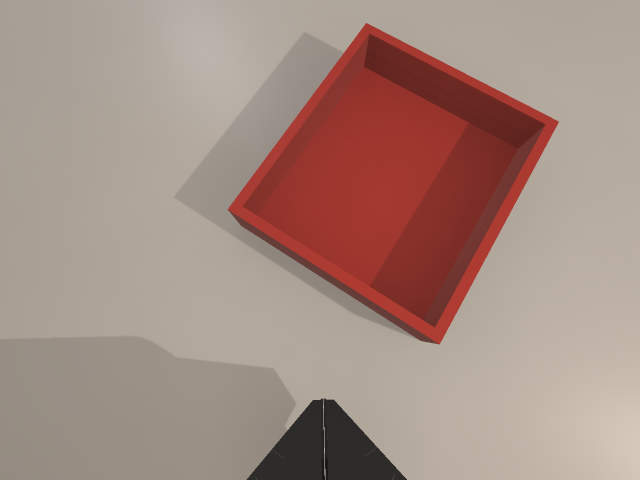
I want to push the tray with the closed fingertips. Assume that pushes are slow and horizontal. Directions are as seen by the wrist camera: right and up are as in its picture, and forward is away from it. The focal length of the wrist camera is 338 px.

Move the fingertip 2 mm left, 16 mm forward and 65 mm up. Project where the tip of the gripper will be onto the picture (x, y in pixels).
(318, 225)

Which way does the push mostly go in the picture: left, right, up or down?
up

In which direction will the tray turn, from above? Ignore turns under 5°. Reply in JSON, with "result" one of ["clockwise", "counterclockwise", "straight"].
{"result": "clockwise"}

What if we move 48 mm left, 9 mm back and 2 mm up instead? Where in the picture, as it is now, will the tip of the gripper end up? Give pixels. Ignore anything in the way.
(174, 418)
